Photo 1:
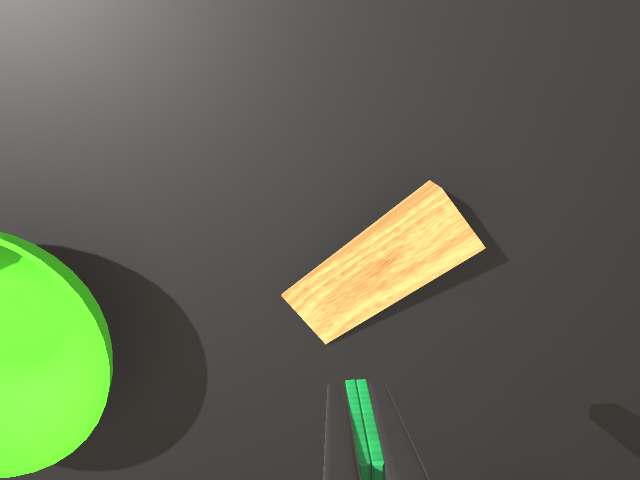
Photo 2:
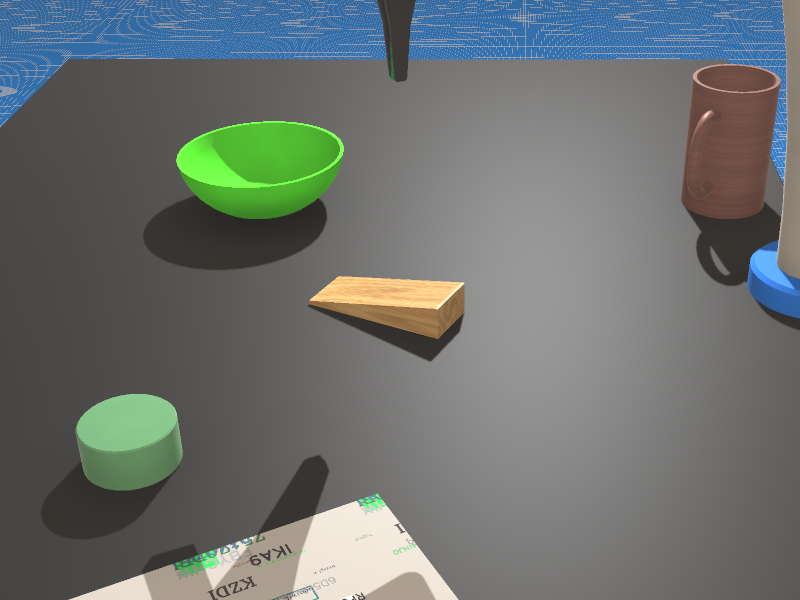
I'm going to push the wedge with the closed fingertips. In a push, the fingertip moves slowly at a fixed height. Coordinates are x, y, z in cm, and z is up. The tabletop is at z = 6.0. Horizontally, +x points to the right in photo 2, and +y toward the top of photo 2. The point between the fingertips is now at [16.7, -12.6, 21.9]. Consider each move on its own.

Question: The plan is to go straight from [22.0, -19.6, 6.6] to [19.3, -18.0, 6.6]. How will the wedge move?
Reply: It slides along with almost no turn.

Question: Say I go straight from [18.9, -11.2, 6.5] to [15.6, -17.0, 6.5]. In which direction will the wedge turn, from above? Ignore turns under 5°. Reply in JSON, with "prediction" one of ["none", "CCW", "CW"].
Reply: {"prediction": "CCW"}

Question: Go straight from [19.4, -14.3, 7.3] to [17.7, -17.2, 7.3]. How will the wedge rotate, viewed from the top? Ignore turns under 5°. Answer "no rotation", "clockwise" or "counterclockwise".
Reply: clockwise

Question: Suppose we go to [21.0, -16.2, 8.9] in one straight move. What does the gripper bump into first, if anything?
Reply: Nothing

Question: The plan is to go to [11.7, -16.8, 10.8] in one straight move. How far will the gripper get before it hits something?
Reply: All the way

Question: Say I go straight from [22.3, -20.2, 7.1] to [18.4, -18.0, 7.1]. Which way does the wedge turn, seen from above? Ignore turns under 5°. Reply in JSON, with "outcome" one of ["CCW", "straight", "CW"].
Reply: {"outcome": "straight"}

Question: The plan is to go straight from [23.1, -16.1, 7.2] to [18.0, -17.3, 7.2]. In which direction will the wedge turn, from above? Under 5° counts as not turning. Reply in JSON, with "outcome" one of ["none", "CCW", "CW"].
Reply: {"outcome": "CW"}

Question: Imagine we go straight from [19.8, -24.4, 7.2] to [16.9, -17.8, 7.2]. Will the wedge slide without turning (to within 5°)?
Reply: No.

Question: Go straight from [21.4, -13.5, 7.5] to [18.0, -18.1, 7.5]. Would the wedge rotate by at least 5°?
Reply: Yes
